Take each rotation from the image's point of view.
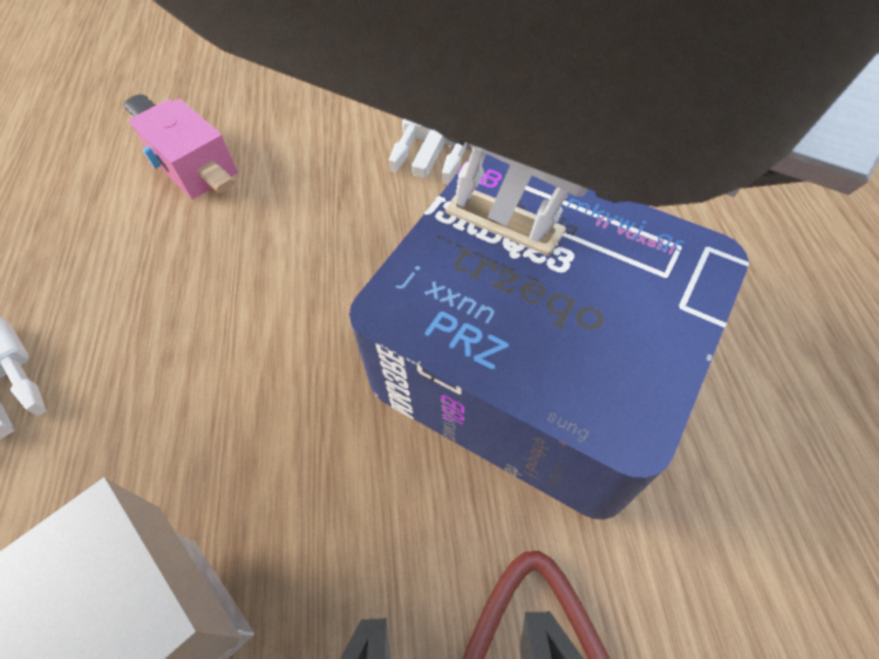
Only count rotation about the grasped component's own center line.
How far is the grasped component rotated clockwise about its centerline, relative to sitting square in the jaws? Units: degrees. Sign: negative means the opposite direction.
-7.7
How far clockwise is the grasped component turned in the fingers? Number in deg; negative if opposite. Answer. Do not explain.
-7.7
